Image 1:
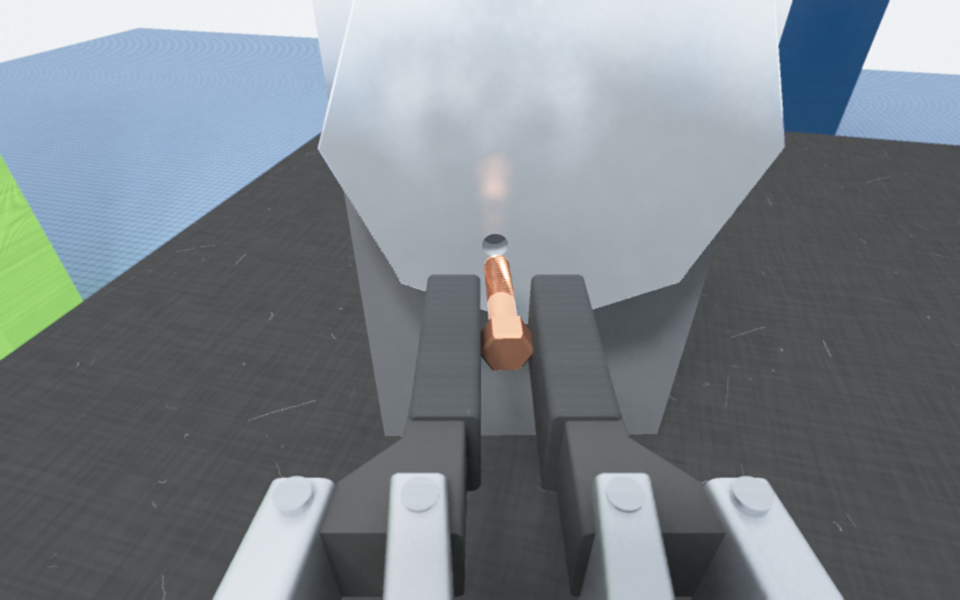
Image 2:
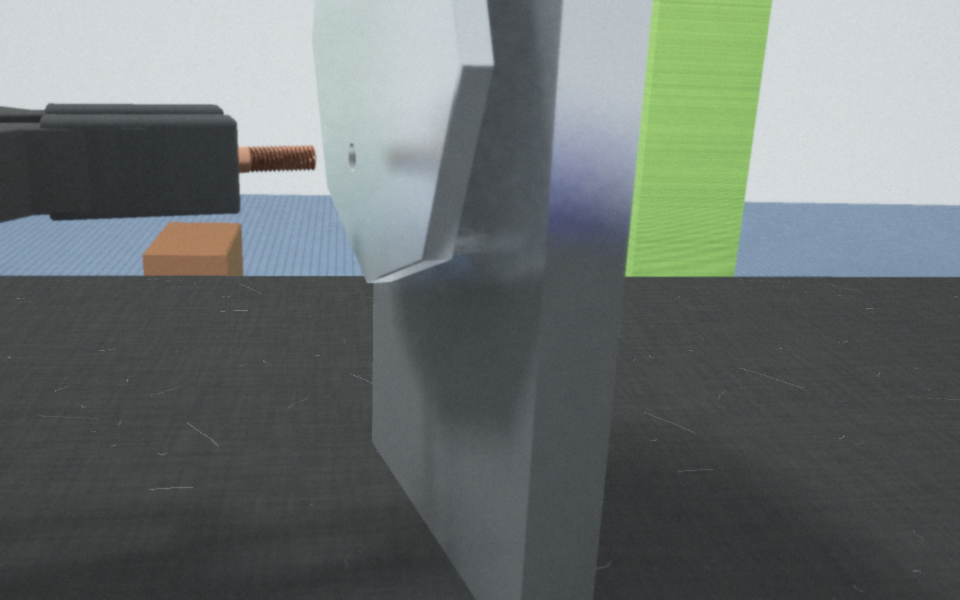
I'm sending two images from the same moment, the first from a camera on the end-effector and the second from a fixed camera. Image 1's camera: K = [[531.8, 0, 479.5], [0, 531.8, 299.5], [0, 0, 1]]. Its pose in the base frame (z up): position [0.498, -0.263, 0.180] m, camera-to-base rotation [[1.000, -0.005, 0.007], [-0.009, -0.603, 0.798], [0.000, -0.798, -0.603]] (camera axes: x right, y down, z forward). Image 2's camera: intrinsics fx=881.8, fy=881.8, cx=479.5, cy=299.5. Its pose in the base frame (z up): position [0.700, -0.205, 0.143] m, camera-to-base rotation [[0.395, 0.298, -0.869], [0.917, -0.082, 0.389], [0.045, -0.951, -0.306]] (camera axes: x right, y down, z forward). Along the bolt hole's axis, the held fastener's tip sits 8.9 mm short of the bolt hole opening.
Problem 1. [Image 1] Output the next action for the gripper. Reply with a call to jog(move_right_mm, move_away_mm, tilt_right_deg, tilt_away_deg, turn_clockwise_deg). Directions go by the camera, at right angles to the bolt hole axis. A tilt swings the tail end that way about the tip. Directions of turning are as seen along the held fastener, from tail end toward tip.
jog(-0.1, 0.0, -2, 0, 0)
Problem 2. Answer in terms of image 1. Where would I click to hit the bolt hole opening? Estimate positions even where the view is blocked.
(495, 245)
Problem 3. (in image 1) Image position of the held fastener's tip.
(496, 265)
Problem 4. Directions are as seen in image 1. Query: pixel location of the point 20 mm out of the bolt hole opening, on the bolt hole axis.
(498, 293)
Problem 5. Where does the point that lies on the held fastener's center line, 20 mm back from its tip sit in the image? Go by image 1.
(503, 319)
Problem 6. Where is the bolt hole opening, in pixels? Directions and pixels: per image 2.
(352, 157)
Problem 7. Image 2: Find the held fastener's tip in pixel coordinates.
(313, 157)
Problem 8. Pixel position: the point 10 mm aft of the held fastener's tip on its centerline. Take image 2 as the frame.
(268, 159)
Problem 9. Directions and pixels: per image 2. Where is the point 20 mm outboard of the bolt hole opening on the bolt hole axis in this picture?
(263, 158)
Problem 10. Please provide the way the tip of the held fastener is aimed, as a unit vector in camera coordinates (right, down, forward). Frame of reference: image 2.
[0.90, -0.09, 0.42]
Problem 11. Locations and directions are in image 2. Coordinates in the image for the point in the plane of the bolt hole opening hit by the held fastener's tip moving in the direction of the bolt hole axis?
(352, 157)
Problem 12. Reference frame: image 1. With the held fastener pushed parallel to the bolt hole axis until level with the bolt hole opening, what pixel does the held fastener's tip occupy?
(495, 245)
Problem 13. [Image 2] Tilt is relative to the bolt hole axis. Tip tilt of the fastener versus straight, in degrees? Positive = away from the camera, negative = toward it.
+2°
